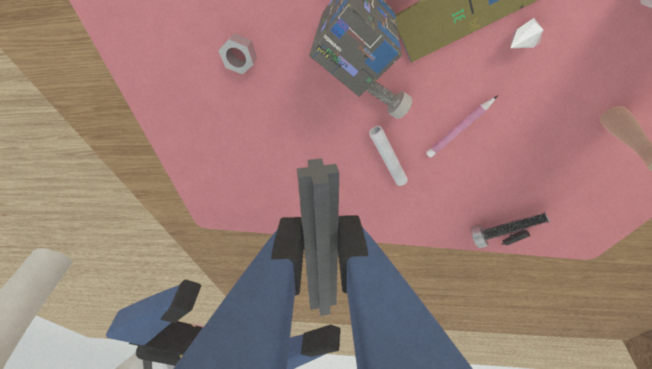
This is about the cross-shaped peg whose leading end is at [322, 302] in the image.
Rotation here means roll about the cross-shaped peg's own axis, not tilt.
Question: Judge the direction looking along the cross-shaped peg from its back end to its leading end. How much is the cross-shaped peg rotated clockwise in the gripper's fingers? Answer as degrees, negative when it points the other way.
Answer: -9
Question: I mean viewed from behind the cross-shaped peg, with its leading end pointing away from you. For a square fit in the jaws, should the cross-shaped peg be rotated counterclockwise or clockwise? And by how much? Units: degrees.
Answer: clockwise, 9 degrees
